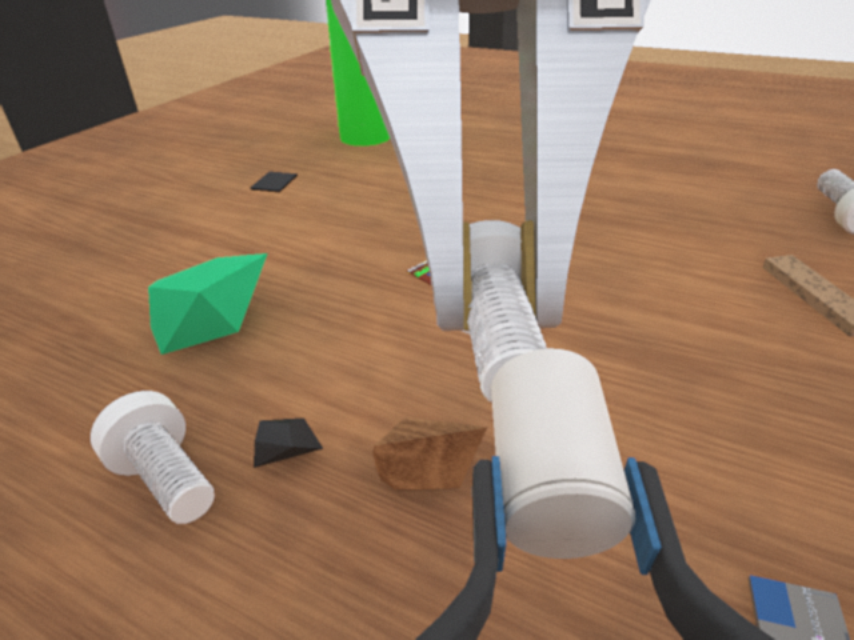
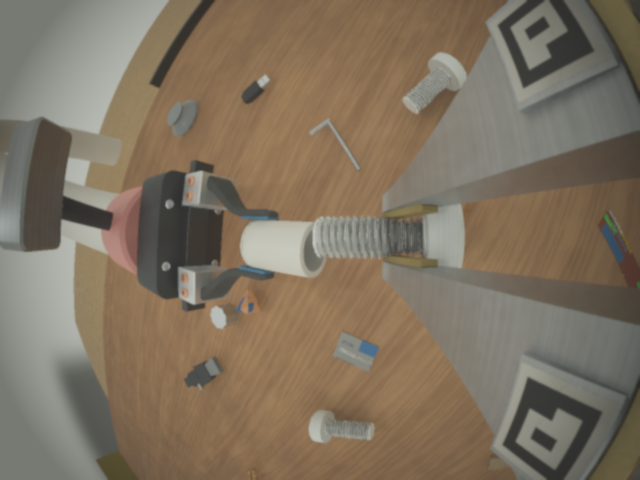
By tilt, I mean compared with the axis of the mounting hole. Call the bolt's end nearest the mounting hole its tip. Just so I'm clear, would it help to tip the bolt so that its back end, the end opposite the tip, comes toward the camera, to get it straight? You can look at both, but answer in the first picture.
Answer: Yes

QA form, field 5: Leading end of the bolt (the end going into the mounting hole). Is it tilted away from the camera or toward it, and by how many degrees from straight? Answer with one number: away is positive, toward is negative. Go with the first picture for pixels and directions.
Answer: -7°

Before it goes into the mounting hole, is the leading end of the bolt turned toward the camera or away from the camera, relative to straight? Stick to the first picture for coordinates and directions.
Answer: toward

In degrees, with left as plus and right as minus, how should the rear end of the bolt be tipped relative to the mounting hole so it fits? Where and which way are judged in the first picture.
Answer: -6°

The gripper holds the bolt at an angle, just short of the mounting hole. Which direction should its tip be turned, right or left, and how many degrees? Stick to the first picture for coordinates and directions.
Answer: Left, 6 degrees

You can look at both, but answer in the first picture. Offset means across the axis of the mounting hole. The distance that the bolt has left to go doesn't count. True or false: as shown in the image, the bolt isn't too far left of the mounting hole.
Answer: False
